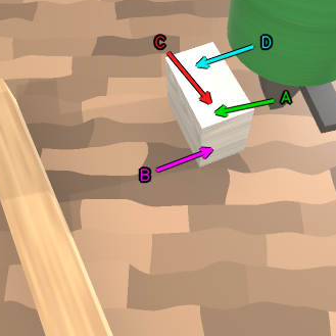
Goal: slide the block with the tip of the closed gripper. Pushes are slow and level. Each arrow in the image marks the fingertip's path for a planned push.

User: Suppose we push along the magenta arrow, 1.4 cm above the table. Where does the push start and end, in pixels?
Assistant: From (157, 170) to (210, 150)

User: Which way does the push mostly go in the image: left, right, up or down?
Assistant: right

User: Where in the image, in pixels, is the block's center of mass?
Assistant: (206, 105)

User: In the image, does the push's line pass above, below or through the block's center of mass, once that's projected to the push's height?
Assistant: Below it

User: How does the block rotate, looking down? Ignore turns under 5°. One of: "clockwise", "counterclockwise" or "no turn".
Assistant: counterclockwise
